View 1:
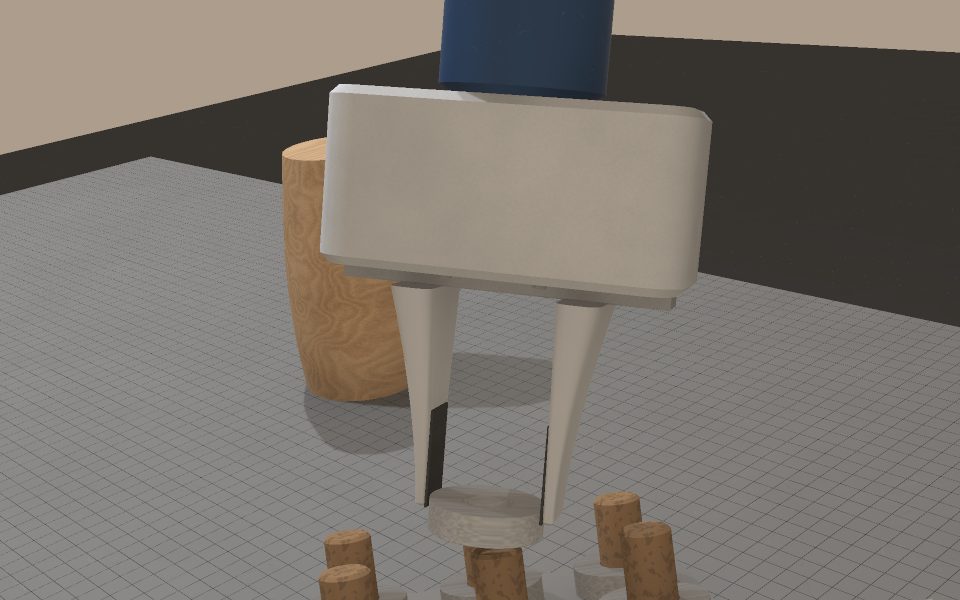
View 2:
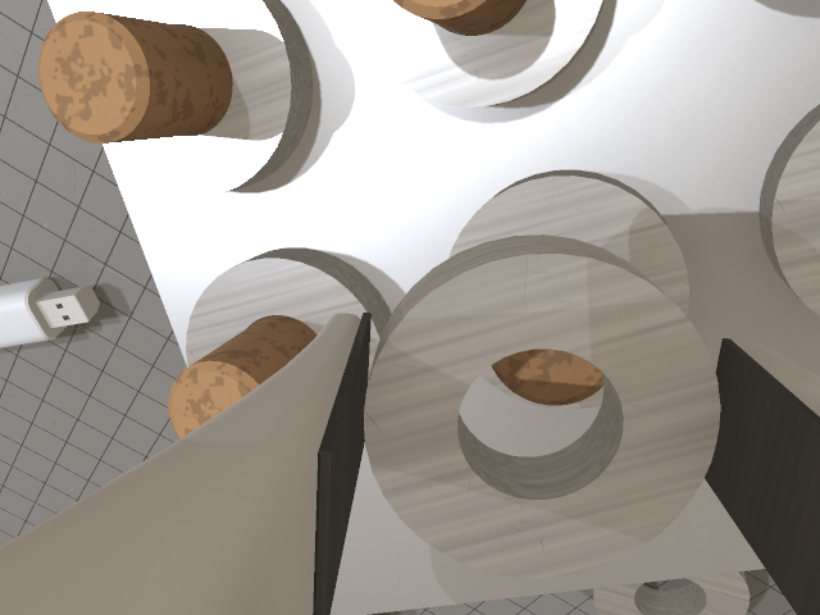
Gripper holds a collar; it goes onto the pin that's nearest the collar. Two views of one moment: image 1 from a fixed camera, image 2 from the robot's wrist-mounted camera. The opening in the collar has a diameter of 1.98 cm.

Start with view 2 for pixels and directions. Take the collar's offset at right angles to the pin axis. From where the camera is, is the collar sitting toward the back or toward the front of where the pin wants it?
back
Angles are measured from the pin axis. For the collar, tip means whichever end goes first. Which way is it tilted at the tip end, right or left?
left
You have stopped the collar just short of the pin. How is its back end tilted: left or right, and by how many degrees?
Right, 11.9°
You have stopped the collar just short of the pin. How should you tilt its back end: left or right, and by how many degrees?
Left, 11.9°
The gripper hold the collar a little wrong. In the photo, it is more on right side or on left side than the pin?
Left side
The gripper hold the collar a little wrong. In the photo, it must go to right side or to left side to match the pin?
Right side
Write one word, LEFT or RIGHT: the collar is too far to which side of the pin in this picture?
LEFT
